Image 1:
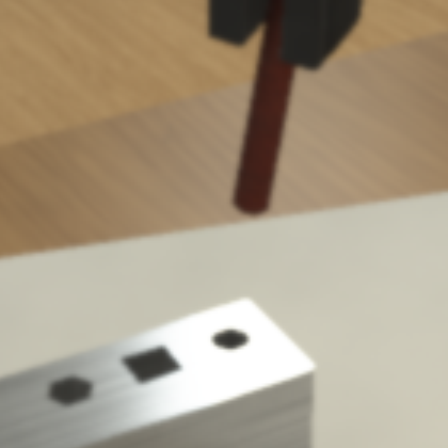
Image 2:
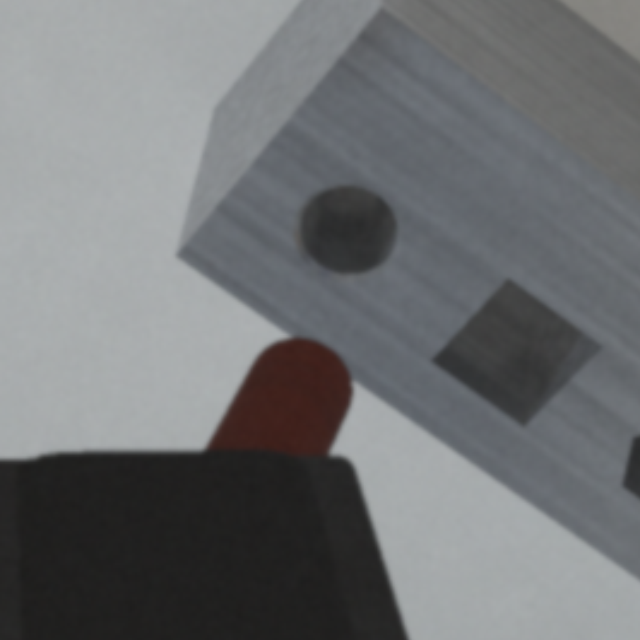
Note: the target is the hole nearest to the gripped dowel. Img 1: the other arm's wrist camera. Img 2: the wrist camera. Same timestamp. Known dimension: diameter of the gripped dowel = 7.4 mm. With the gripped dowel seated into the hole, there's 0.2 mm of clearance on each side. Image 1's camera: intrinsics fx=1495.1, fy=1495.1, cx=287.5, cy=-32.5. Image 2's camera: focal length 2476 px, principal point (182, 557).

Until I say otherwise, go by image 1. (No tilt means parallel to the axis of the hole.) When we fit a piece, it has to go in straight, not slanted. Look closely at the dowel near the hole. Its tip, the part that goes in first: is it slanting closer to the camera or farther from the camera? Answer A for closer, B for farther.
A
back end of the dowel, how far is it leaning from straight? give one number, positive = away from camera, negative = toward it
+3°
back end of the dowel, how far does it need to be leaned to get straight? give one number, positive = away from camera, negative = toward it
-3°
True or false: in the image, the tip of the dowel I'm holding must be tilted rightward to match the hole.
True
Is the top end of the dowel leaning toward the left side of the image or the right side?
Right side
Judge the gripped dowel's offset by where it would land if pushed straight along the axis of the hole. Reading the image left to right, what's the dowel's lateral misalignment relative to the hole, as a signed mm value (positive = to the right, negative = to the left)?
+4.0 mm
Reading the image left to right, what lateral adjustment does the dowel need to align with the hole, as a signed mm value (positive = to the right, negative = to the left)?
-4.0 mm
